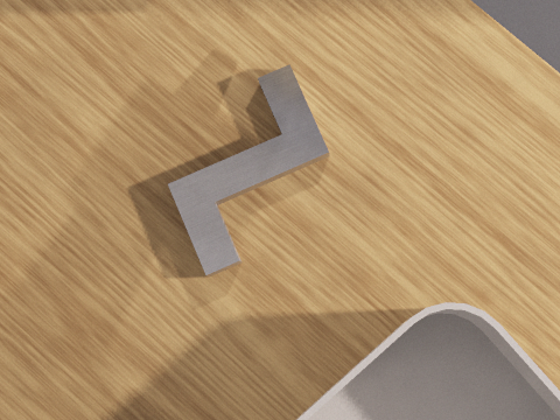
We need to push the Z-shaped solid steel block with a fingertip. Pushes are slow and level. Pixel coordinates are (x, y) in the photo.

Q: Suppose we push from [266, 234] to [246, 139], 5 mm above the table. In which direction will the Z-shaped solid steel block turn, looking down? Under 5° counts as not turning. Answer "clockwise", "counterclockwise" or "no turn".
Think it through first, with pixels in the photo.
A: In the photo, it goes mostly up.
The center of mass is at [249, 170].
The push's line passes through the center of mass.
Pushing up, through the center of mass, slides it with almost no turn.
Answer: no turn
